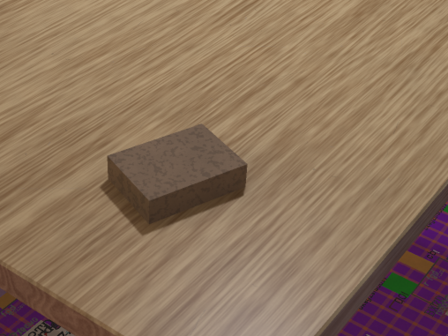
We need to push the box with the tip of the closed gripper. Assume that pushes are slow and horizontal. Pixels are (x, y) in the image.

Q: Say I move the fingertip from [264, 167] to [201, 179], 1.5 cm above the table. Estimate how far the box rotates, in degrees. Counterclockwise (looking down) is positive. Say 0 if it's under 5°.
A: -20
